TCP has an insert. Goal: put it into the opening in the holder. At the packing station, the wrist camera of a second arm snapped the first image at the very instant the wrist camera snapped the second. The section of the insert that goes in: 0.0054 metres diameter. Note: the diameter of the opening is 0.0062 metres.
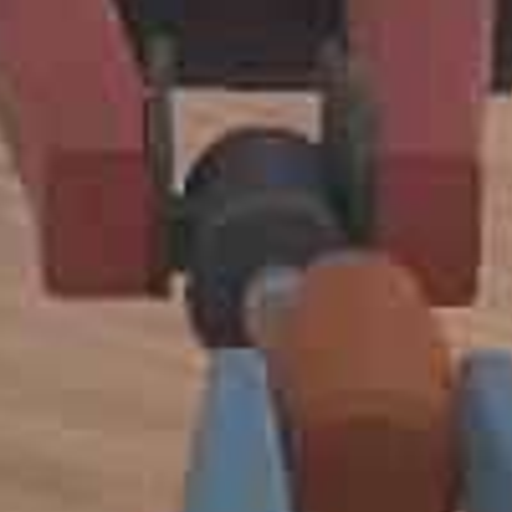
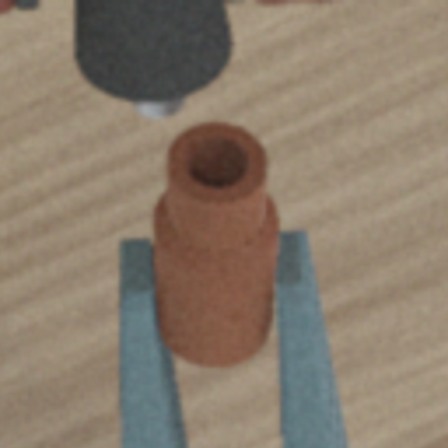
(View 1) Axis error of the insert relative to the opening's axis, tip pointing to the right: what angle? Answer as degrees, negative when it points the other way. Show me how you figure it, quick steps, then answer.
Tip at (280,321)
20 mm back along its center line: (267,229)
If it were straight, that would be at (282,210)
The difference has a component of 15.2 px to the left
At about 11.96 px/mm, that's 15.2 / 11.96 = 1.3 mm
Its tail end leans asin(1.3 / 20) = 4° that way, so its tip points to the right
=> 4

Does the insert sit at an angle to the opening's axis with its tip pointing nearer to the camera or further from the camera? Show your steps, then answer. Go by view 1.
Tip at (280,321)
20 mm back along its center line: (267,229)
If it were straight, that would be at (282,210)
The difference has a component of 18.3 px further from the camera
At about 11.0 px/mm, that's 18.3 / 11.0 = 1.7 mm
Its tail end leans asin(1.7 / 20) = 5° that way, so its tip points nearer to the camera
=> nearer

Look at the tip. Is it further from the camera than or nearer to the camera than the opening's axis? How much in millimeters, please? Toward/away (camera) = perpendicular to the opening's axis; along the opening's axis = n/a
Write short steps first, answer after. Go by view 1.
View 1: tip at (280,321), opening at (355,310)
View 2: tip at (158,98), opening at (217,162)
Let g be the gap along the axis, d the offset away from view 1's camera, and s the offset to the right in view 1
s ≈ -5.5 mm
In view 1 it looks -0.6 mm out along the axis: 0.45 g - 0.89 d - 0.03 s = -0.6
In view 2 it looks 5.1 mm out along the axis: 0.69 g + 0.72 d - 0.02 s = 5.1
Solving: g = 4.1 mm, d = 3.0 mm
=> 3.0 mm further
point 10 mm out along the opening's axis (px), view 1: (352,251)
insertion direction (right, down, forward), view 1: [-0.08, 0.26, -0.96]
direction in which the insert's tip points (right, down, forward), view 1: [-0.02, 0.18, -0.98]
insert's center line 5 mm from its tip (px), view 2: (153,49)
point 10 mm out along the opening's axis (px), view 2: (218,74)
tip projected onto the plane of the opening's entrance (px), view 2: (160,134)
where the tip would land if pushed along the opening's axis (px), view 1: (280,347)
